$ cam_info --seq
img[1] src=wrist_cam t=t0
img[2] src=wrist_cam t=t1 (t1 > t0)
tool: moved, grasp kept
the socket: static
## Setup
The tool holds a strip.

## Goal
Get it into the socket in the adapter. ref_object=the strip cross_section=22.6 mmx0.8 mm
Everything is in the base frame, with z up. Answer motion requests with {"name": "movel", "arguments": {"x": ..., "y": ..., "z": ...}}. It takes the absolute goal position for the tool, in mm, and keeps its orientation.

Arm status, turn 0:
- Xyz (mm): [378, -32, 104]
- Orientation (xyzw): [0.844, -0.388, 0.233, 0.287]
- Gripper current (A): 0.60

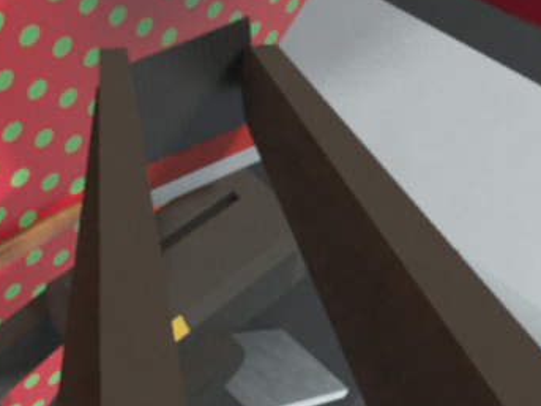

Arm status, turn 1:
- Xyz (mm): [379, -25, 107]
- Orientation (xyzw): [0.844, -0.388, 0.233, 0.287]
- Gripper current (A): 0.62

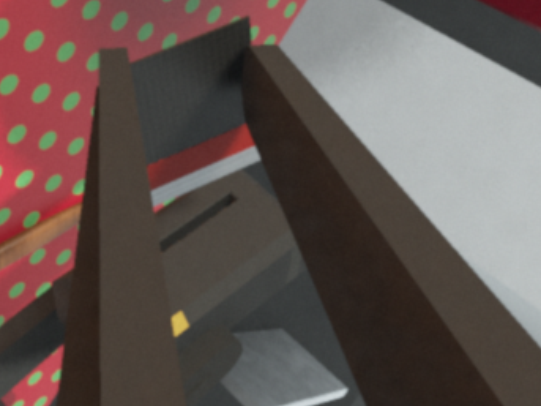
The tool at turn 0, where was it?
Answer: [378, -32, 104]
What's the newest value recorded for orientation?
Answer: [0.844, -0.388, 0.233, 0.287]
